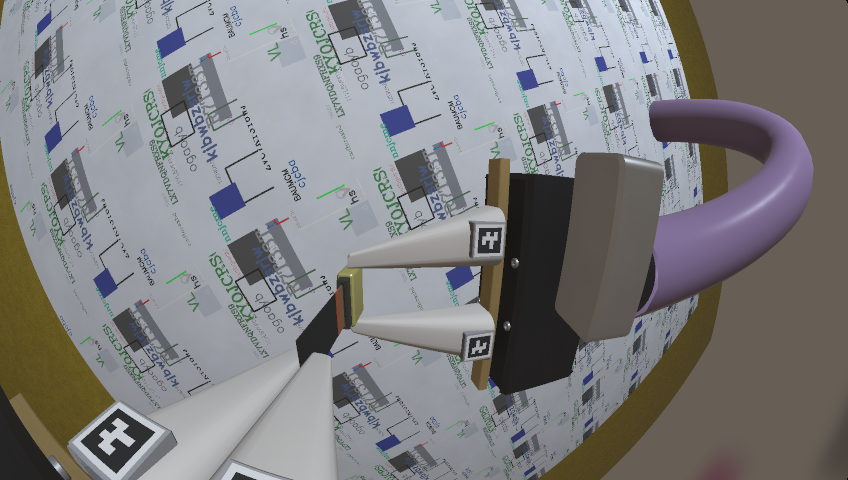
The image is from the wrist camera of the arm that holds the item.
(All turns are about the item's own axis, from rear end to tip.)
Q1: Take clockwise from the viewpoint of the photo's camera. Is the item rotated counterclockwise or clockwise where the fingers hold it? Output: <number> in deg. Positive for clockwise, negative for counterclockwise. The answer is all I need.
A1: -2.8
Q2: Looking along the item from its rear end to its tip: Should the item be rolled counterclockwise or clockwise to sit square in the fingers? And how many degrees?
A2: Clockwise, 2.8 degrees
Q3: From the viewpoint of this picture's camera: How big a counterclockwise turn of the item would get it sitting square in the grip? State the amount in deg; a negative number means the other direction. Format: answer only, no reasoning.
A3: -2.8
